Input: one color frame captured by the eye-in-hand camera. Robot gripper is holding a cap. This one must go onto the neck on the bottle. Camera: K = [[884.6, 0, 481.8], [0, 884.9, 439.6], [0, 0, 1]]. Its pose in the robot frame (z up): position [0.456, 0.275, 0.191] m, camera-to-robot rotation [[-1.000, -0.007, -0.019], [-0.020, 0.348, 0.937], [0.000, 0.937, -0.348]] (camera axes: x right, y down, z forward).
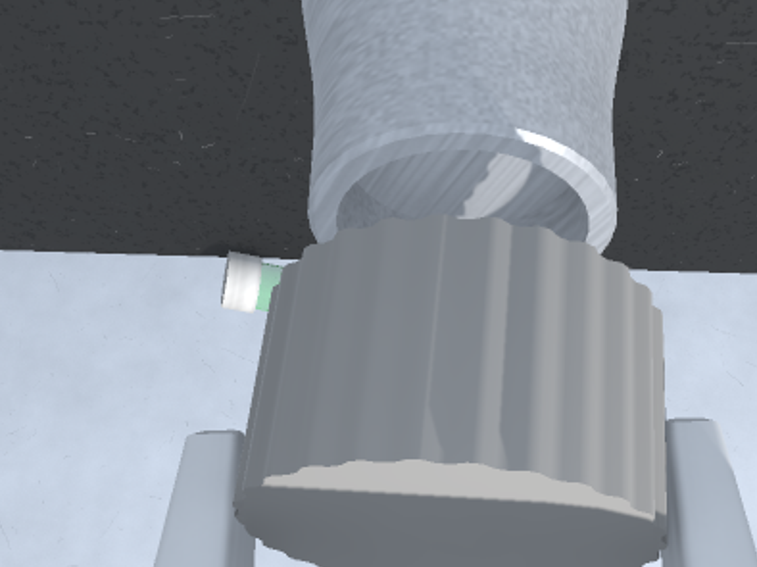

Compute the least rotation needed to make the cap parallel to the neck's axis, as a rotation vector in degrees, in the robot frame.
[-3, -4, 0]
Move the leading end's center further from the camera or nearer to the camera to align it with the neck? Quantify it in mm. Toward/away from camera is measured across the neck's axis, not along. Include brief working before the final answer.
Leading end at (466, 335), neck at (462, 231)
Gap along the axis ≈ 20.6 mm
Pushed straight on, it lands at (467, 205)
Its miss has a component of 26.0 px nearer to the camera
Scale that way ≈ 4.0 px/mm
Offset = 26.0 / 4.0 = 6.5 mm
Answer: further, 6.5 mm
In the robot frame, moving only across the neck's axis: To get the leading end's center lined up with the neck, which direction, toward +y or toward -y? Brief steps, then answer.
Move to the right ≈ -0.6 mm, along [-1.00, 0.00, 0.00]
Move further from the camera ≈ 6.5 mm, along [0.00, 1.00, 0.00]
y: -0.6 × 0.0 + 6.5 × 1.0 = 6.5 mm
Answer: +y
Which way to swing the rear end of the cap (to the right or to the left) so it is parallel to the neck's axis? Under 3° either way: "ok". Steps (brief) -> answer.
Leading end at (466, 335)
20 mm back along its center line: (455, 475)
If it were straight, that would be at (465, 477)
The difference has a component of 10.3 px to the left
At about 7.96 px/mm, that's 10.3 / 7.96 = 1.3 mm
Its rear end leans asin(1.3 / 20) = 4° that way, so its leading end points to the right
Answer: right
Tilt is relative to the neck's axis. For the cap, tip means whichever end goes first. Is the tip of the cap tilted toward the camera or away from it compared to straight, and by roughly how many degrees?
Away from the camera, 3°
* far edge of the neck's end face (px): (462, 304)
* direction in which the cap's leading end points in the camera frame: [0.06, -0.92, 0.39]
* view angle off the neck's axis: 56°
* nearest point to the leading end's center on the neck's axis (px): (461, 356)
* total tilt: 5°
